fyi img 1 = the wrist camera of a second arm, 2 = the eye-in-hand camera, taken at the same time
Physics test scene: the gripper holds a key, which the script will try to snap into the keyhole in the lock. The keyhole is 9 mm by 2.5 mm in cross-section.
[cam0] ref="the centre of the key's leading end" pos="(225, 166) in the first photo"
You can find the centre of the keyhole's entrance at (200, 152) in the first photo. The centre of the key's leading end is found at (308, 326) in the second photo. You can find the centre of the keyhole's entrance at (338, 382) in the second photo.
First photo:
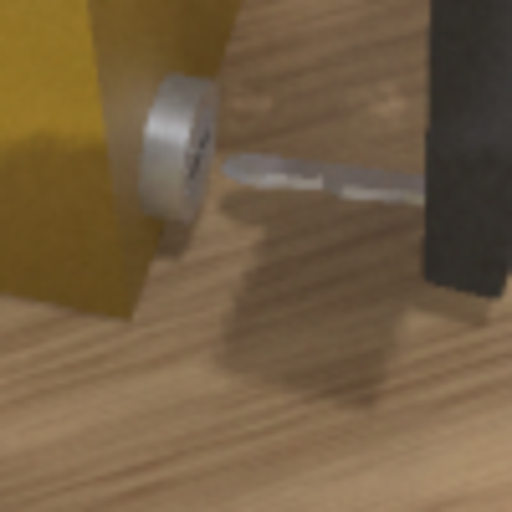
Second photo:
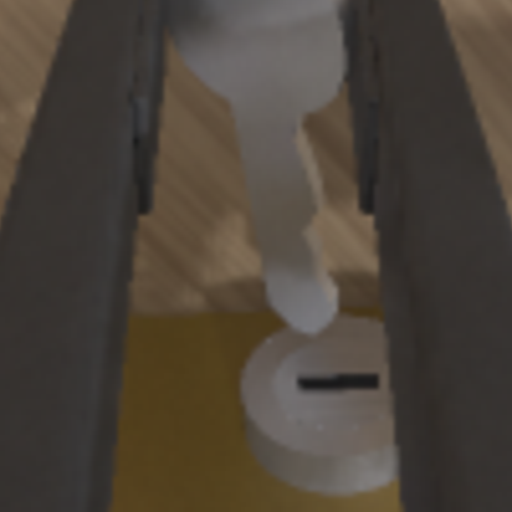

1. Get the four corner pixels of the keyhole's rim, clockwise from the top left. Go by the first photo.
(207, 124), (208, 135), (192, 180), (192, 170)

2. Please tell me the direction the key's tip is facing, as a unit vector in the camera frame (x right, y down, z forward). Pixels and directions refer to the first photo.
[-0.98, -0.14, 0.10]

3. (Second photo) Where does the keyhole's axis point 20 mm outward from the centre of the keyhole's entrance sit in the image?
(334, 249)

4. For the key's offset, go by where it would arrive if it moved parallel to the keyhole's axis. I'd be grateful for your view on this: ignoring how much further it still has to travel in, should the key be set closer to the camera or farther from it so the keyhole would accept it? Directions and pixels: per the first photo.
closer

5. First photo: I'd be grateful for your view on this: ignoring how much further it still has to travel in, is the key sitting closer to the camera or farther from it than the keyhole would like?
farther

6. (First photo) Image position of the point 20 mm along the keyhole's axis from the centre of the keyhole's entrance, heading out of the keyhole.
(328, 177)

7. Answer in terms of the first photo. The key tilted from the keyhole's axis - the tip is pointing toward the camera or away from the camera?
toward

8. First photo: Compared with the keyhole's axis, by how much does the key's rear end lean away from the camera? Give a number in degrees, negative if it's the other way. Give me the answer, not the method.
+3

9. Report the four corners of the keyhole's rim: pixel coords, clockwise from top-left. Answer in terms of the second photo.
(297, 376), (377, 372), (378, 389), (298, 392)

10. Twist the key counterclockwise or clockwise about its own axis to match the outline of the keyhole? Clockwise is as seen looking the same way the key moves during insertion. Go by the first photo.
counterclockwise

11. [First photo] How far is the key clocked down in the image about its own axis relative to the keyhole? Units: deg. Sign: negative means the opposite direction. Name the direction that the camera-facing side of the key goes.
-30

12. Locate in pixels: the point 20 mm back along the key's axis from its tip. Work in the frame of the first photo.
(351, 182)

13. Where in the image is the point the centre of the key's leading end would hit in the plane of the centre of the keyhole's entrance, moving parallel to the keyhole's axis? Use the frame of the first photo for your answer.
(207, 162)

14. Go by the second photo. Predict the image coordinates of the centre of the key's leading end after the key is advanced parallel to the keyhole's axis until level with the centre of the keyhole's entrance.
(309, 344)

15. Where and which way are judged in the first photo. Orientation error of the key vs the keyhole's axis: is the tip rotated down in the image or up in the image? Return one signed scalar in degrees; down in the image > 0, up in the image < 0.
+4

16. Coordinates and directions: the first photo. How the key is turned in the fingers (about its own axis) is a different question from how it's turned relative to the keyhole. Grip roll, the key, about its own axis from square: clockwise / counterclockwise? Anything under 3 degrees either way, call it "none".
clockwise
